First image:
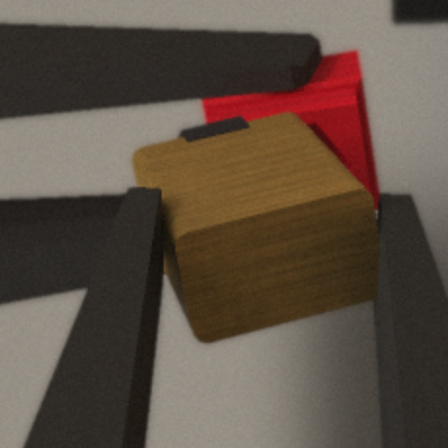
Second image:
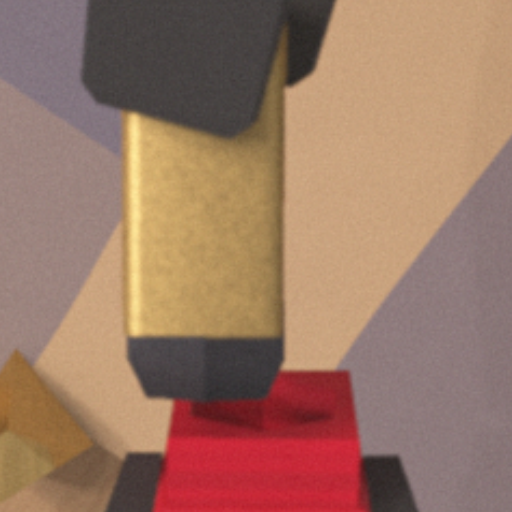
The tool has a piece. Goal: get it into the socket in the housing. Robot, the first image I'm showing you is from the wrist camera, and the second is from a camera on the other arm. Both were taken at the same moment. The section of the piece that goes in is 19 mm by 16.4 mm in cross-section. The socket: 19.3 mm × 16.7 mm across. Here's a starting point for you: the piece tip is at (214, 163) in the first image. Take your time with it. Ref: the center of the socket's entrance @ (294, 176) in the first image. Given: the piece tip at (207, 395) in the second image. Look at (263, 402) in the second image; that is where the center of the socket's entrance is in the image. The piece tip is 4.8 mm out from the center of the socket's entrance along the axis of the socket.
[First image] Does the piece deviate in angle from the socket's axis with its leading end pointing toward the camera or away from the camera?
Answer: away
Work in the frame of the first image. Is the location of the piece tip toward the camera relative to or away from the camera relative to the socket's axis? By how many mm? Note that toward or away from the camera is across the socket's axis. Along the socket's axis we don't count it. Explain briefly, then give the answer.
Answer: The first image: leading end at (214, 163), socket at (294, 176)
The second image: leading end at (207, 395), socket at (263, 402)
Let g be the gap along the axis, d the offset away from the first image's camera, and s the offset to the right in the first image
s ≈ -12.6 mm
In the first image it looks -2.2 mm out along the axis: 0.37 g + 0.93 d + 0.07 s = -2.2
In the second image it looks 0.6 mm out along the axis: 0.94 g - 0.07 d + 0.33 s = 0.6
Solving: g = 4.8 mm, d = -3.3 mm
=> toward, 3.3 mm
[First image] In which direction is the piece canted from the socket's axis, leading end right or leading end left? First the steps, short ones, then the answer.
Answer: Leading end at (214, 163)
30 mm back along its center line: (260, 232)
If it were straight, that would be at (205, 244)
The difference has a component of 54.1 px right
At about 7.33 px/mm, that's 54.1 / 7.33 = 7.4 mm
Its back end leans asin(7.4 / 30) = 14° that way, so its leading end points left
=> left
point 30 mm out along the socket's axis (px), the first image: (295, 255)
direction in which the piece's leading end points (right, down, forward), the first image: [-0.25, -0.35, 0.90]
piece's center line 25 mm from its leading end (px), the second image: (208, 159)
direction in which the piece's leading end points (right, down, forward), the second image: [-0.01, 0.99, 0.14]
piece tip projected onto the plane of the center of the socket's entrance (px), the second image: (208, 437)
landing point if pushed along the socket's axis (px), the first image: (215, 152)
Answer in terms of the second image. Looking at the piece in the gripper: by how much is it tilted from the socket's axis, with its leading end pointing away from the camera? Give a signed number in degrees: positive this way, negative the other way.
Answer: -15
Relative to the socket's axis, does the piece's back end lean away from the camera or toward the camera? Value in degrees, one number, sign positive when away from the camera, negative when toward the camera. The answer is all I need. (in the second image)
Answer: +15
